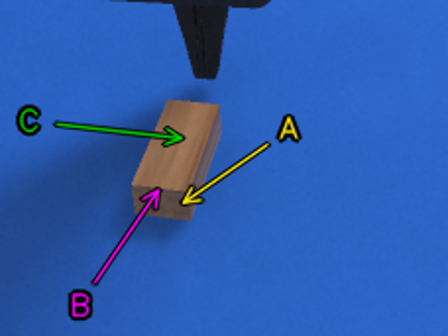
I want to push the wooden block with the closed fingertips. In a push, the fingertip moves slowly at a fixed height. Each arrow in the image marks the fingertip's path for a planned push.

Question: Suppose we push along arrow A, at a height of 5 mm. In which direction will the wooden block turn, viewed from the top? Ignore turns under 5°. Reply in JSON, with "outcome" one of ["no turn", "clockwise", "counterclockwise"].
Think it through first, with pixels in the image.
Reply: The push goes from [267, 144] to [183, 202].
In the image, it goes mostly left.
The center of mass is at [179, 157].
The push's line passes below the center of mass.
Pushing left, below the center of mass, turns it clockwise.
Answer: {"outcome": "clockwise"}
